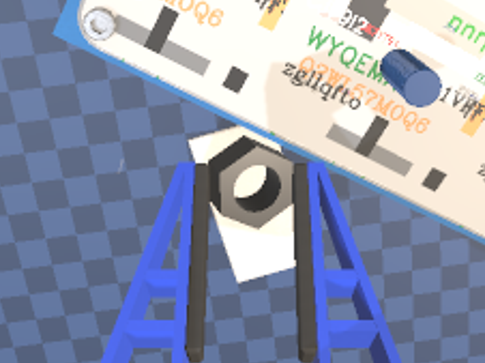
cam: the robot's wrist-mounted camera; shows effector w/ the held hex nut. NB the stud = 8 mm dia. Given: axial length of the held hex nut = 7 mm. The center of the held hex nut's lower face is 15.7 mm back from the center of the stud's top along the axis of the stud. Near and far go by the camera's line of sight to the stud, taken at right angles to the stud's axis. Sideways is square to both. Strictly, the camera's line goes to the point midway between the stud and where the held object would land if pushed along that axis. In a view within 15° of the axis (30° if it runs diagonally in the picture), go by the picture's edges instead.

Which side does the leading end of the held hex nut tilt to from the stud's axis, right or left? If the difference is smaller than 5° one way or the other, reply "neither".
Left
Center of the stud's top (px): (422, 88)
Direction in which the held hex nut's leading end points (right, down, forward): [-0.34, -0.29, 0.89]
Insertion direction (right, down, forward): [-0.06, -0.35, 0.93]
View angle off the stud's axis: 24.0°
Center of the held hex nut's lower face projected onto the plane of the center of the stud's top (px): (239, 143)
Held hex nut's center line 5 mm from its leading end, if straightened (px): (245, 186)
